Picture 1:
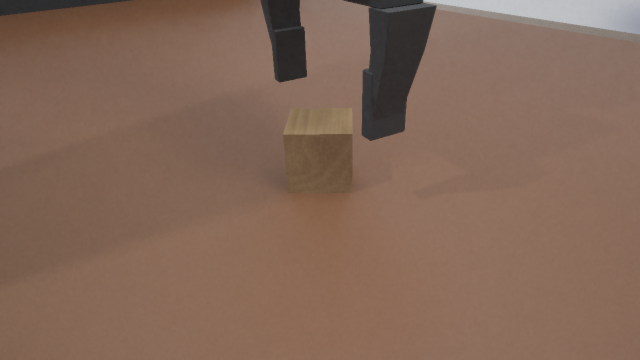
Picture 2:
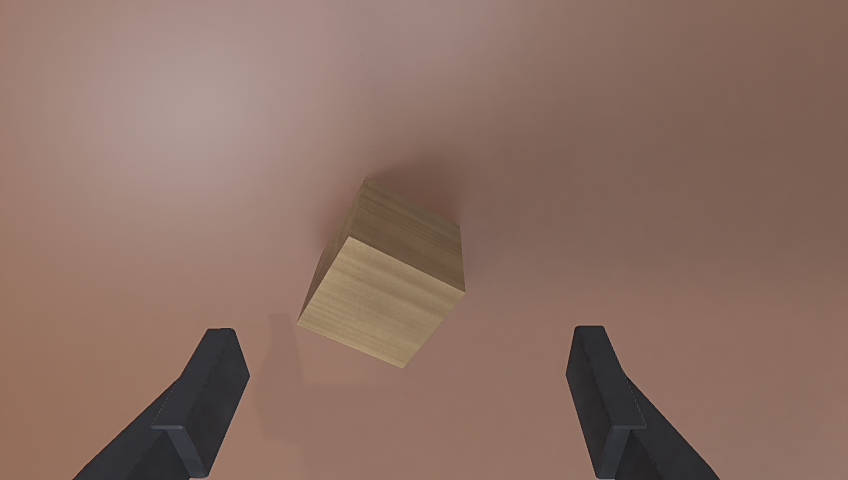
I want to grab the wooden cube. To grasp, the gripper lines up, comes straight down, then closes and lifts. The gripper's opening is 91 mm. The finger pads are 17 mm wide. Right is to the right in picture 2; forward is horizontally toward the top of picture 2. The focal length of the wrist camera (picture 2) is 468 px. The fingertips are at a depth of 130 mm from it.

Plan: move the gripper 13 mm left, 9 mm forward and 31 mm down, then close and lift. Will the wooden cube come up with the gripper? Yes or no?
Yes

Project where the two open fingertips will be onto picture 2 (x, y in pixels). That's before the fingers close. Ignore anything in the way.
[230, 261] and [510, 258]

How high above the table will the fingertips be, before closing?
10 mm

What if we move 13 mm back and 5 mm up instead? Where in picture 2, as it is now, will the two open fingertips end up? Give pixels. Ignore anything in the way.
[247, 398] and [565, 397]

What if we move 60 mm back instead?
[279, 473] and [540, 473]

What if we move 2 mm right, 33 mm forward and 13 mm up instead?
[201, 290] and [621, 286]

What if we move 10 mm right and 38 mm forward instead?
[252, 241] and [640, 235]
